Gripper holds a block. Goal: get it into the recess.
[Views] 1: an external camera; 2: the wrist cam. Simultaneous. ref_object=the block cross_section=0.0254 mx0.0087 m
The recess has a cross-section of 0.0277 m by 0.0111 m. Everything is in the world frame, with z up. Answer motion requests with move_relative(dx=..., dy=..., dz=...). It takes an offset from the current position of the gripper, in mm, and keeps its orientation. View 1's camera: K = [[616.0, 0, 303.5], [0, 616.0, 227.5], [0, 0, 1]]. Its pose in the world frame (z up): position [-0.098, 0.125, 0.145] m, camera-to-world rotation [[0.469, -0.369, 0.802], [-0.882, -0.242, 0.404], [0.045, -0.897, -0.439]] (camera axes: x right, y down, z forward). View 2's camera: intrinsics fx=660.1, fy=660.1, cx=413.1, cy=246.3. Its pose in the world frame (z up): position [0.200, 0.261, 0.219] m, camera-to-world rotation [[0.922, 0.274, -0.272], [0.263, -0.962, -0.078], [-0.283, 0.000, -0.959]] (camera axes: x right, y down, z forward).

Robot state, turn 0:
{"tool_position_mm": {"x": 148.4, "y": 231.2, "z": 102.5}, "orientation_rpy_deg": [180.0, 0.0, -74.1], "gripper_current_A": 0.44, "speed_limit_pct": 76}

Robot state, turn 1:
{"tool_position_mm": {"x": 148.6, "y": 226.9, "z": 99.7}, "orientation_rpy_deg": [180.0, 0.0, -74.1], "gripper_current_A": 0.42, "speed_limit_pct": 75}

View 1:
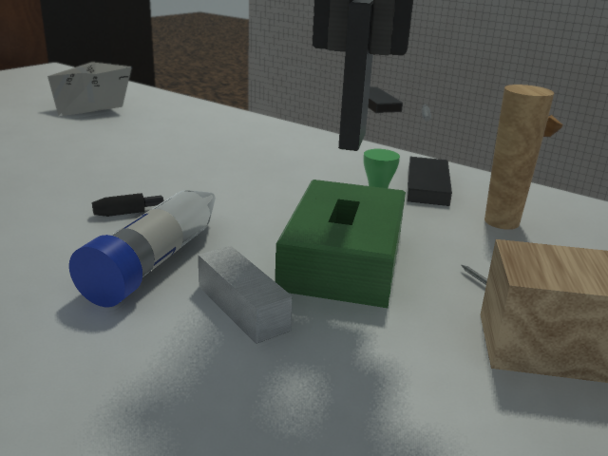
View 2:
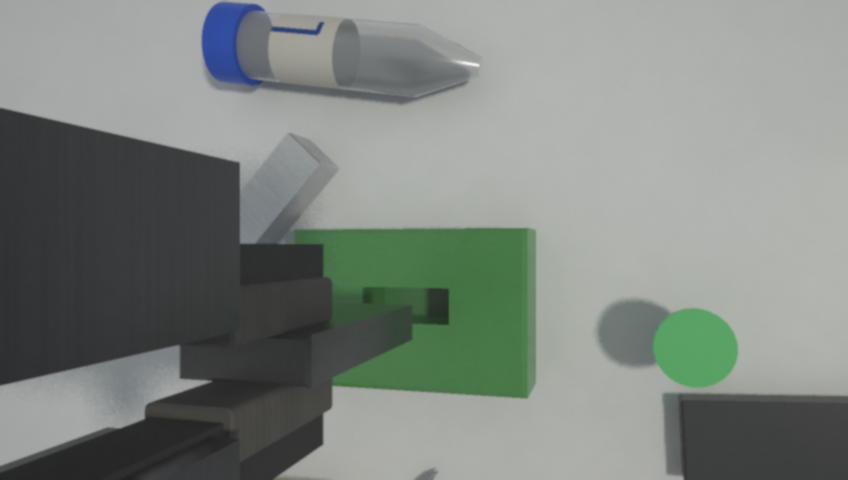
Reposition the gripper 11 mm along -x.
move_relative(dx=-11.0, dy=0.0, dz=0.0)

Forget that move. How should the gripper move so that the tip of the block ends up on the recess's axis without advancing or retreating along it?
move_relative(dx=-0.4, dy=0.8, dz=0.0)

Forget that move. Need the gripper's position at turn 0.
{"x": 148.4, "y": 231.2, "z": 102.5}
